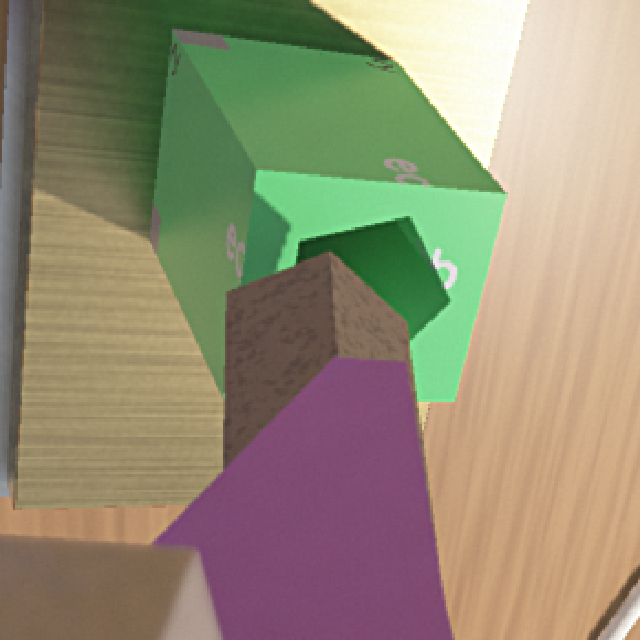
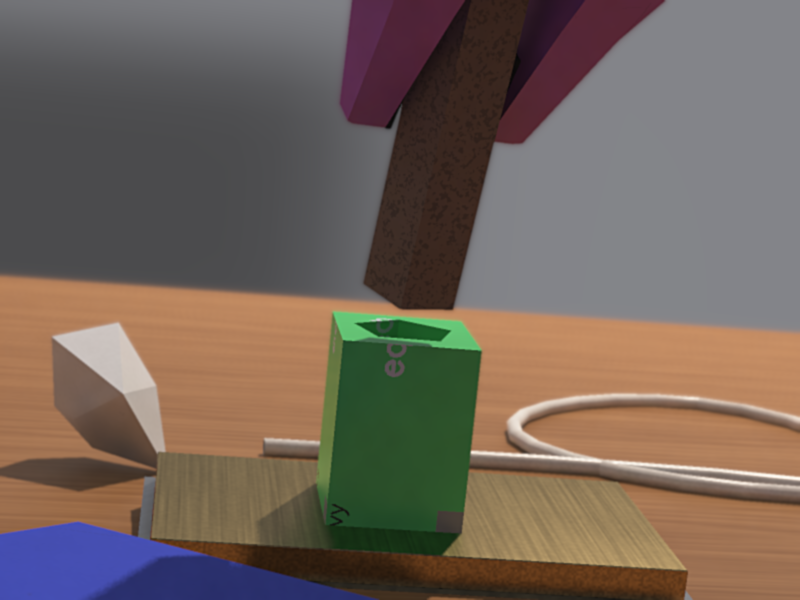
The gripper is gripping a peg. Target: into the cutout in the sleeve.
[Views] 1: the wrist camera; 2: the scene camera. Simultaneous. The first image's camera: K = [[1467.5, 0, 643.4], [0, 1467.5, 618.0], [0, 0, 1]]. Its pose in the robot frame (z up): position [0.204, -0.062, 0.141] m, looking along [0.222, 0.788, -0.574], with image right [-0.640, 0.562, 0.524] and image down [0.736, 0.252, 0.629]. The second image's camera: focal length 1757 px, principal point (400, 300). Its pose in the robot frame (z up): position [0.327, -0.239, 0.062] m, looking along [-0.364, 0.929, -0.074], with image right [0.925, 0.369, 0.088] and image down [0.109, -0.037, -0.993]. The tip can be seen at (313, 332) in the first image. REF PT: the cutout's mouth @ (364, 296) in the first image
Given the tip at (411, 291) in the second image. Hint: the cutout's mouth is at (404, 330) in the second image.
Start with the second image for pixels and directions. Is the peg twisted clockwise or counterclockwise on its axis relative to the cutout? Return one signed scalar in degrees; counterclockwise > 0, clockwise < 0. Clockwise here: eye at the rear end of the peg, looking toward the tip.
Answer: 19

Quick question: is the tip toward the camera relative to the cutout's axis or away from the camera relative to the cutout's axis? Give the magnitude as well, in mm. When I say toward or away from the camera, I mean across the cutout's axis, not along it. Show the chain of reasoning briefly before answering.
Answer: The second image: tip at (411, 291), cutout at (404, 330)
The first image: tip at (313, 332), cutout at (364, 296)
Let g be the gap along the axis, d the offset away from the second image's camera, and s the offset to the right in the second image
s ≈ 0.4 mm
In the second image it looks 6.0 mm out along the axis: 0.98 g + 0.2 d = 6.0
In the first image it looks -5.1 mm across the axis (right is positive): 0.69 d - 0.73 s = -5.1
Solving: g = 7.5 mm, d = -7.0 mm
=> 7.0 mm toward

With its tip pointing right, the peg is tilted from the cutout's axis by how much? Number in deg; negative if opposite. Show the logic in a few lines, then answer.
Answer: Tip at (411, 291)
30 mm back along its center line: (453, 108)
If it were straight, that would be at (431, 95)
The difference has a component of 23.2 px right
At about 6.75 px/mm, that's 23.2 / 6.75 = 3.4 mm
Its rear end leans asin(3.4 / 30) = 7° that way, so its tip points left
=> -7

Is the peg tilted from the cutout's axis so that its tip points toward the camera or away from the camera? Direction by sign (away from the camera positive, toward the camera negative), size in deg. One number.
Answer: 14
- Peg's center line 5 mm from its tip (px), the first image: (315, 367)
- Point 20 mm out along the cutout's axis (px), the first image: (444, 423)
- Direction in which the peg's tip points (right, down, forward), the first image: [-0.19, -0.70, 0.69]
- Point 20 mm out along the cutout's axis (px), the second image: (417, 204)
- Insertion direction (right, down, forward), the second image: [-0.10, 0.98, 0.18]
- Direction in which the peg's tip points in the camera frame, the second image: [-0.20, 0.89, 0.40]
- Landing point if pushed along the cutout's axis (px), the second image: (406, 339)
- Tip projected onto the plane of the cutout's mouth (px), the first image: (288, 286)

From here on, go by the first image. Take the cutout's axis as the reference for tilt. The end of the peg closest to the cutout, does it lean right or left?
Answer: It leans right.

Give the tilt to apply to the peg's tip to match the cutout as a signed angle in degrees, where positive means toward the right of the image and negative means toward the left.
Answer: -14°
